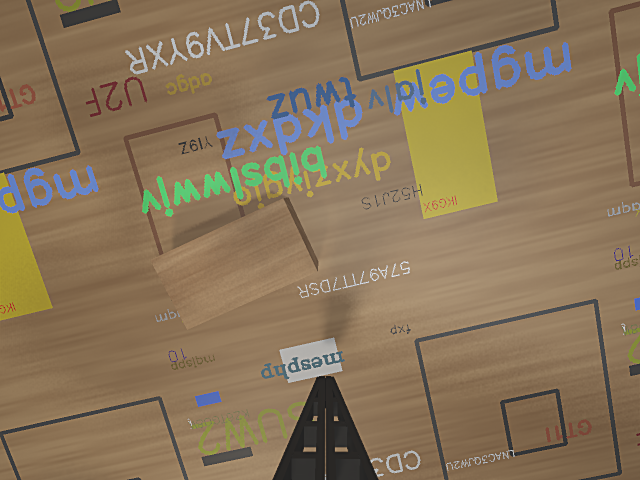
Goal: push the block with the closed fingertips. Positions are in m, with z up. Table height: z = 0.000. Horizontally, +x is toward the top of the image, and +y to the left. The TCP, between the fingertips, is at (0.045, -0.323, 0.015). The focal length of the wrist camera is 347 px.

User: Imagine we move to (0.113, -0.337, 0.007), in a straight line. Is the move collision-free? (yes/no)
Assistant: yes

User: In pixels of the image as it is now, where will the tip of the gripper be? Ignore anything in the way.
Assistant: (356, 231)

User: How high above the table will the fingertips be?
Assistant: 0.007 m

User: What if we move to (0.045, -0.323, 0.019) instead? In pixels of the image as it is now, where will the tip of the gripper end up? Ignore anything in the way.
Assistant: (325, 385)

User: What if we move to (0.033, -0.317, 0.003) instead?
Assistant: (313, 388)

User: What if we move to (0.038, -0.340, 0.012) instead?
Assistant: (363, 390)
